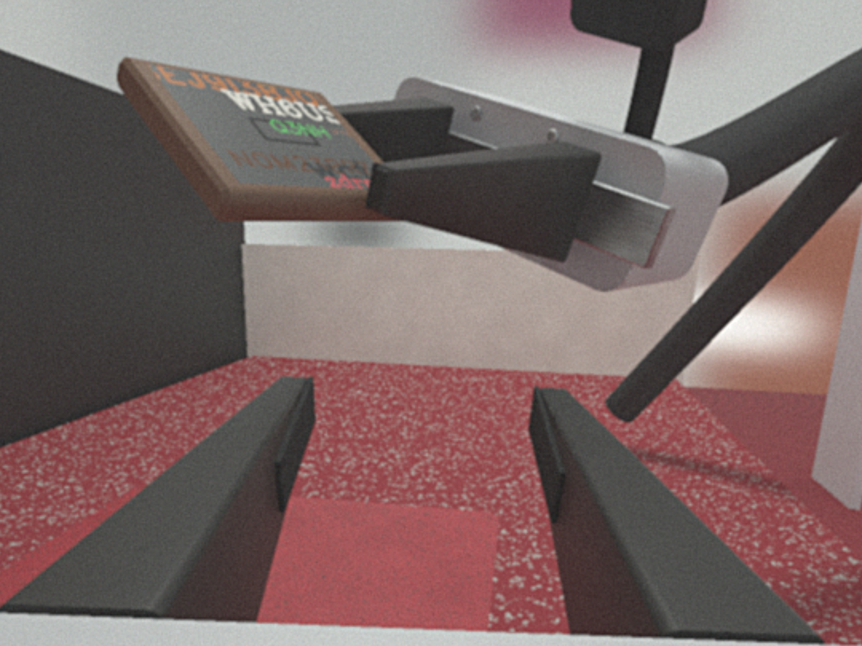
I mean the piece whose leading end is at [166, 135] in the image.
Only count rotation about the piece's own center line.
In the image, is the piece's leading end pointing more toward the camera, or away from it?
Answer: Toward

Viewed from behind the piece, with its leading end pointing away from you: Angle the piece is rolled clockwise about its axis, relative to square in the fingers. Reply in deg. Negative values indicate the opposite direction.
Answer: -21
